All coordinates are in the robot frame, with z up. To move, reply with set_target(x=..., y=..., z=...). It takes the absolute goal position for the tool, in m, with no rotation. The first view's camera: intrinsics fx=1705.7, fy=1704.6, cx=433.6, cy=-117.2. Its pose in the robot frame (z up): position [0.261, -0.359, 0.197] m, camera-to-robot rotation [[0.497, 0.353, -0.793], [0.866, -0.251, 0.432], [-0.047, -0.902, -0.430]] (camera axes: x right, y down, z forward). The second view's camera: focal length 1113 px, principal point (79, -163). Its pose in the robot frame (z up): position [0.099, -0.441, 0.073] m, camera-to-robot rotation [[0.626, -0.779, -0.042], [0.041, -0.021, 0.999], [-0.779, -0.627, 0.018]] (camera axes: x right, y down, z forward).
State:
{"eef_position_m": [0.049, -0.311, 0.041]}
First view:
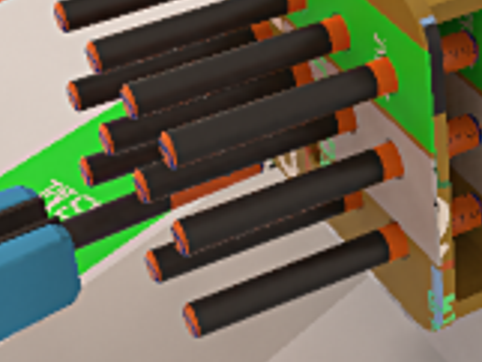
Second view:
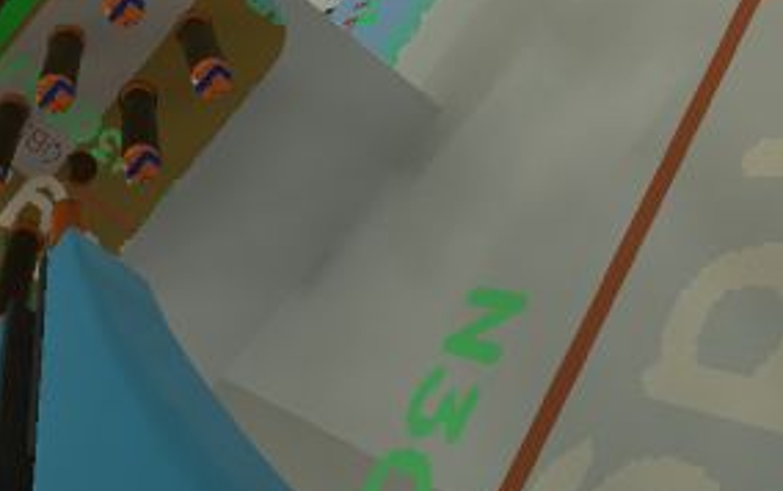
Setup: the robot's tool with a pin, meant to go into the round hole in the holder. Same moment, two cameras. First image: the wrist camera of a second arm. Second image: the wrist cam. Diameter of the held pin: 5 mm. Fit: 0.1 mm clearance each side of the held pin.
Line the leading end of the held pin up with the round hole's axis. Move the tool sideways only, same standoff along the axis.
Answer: set_target(x=0.054, y=-0.311, z=0.042)
